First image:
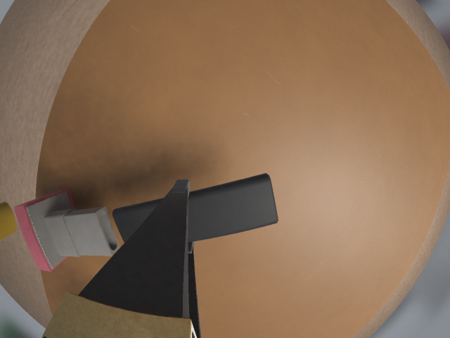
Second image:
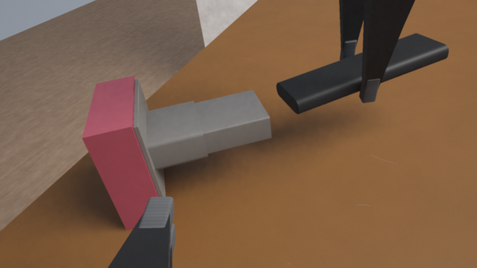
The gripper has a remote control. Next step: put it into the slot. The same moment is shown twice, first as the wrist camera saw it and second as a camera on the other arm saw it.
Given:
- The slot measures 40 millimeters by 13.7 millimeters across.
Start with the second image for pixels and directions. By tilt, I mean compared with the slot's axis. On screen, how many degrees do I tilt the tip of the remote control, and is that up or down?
7°, up
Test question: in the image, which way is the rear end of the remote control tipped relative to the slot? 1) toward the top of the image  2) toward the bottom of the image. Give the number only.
1
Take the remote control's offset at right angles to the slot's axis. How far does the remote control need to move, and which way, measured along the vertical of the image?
6 mm toward the bottom
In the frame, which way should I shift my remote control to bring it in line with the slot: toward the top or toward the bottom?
bottom
